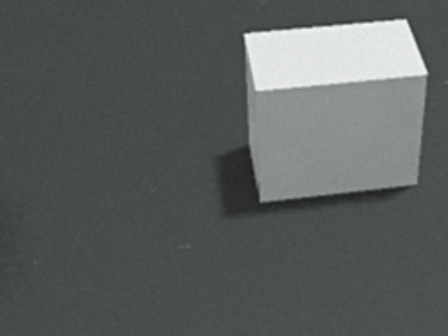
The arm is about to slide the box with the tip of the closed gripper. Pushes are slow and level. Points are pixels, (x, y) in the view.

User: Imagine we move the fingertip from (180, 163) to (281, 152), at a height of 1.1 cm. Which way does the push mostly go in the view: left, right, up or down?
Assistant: right

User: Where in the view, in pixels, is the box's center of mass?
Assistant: (333, 111)

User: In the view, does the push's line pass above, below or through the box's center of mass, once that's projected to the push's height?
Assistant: Through it

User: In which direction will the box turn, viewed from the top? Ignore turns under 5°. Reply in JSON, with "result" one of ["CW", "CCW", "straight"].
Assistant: {"result": "straight"}
